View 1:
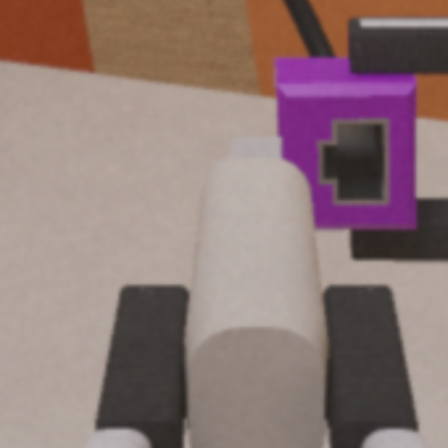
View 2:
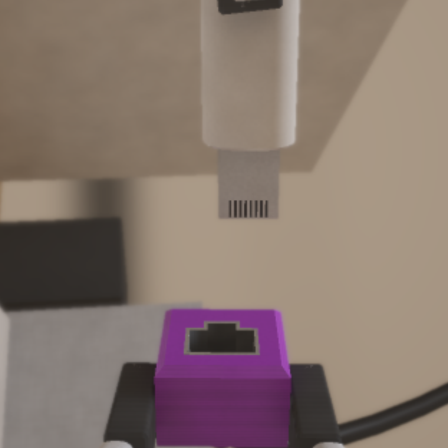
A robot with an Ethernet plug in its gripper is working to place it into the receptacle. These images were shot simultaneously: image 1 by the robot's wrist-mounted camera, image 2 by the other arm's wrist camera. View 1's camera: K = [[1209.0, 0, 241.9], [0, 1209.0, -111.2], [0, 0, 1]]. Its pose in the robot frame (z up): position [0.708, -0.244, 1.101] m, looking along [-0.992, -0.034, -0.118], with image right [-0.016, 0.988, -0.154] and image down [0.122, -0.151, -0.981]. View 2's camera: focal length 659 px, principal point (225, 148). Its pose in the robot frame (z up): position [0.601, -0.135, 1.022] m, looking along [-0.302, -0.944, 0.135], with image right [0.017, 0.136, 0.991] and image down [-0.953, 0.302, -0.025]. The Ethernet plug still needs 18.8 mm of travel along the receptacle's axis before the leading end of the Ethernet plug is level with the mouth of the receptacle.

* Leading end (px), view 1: (255, 177)
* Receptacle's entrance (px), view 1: (360, 162)
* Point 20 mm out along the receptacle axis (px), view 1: (372, 214)
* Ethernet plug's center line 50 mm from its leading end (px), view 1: (256, 374)
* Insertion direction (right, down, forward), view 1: [0.01, -0.13, 0.99]
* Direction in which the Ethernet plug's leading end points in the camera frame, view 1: [0.01, -0.14, 0.99]
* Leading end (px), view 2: (247, 212)
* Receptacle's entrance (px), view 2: (221, 341)
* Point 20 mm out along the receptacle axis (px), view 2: (222, 242)
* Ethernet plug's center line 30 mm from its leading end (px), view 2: (249, 62)
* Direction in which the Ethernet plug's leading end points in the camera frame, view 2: [0.00, 0.95, 0.31]
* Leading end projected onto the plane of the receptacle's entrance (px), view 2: (246, 296)
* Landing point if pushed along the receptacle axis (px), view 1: (256, 131)
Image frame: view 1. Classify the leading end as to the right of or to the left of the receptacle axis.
Left
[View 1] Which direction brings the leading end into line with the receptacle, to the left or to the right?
Right
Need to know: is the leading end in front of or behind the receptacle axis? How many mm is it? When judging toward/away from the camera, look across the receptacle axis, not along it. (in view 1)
In front, 6.5 mm
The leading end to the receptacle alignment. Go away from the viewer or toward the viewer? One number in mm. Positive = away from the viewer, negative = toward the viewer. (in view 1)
6.5
